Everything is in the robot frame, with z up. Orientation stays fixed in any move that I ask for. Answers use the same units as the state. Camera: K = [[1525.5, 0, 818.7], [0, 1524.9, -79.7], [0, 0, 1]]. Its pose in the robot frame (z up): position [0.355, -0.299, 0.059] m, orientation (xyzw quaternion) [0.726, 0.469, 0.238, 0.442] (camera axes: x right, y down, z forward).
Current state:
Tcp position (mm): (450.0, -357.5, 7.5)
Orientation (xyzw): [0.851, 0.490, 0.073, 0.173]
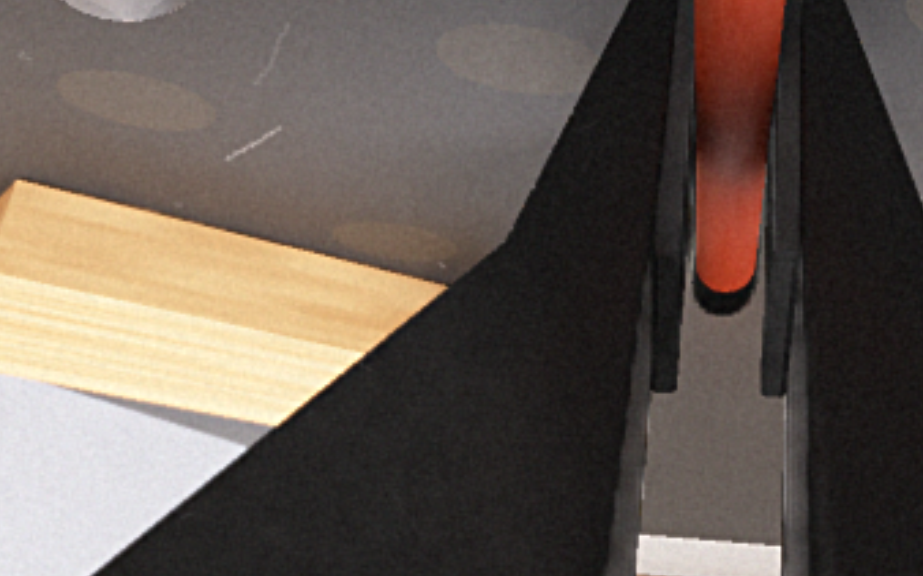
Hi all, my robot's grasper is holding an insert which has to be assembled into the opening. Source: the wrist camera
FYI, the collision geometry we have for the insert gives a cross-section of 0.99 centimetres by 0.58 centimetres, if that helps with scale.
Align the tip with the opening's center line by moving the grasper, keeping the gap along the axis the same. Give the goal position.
(450.0, -357.5, 8.9)
